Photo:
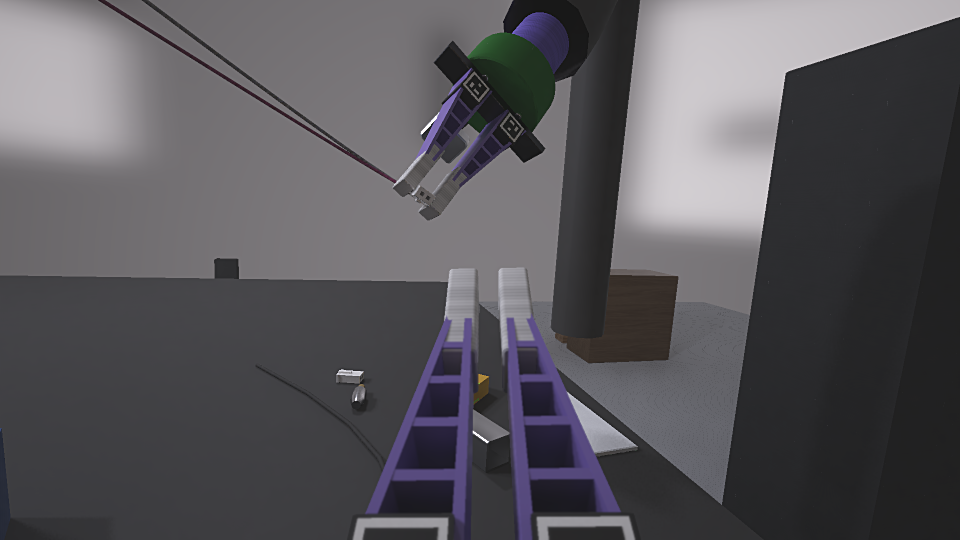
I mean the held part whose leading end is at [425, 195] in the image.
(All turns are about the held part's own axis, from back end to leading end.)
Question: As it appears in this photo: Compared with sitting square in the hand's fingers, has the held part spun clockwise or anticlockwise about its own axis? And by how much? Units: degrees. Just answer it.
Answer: Anticlockwise, 9°

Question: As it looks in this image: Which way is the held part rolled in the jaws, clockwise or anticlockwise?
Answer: Anticlockwise

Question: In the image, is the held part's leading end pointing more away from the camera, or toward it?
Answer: Toward

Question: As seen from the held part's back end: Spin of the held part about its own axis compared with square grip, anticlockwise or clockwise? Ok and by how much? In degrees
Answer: Clockwise, 9°
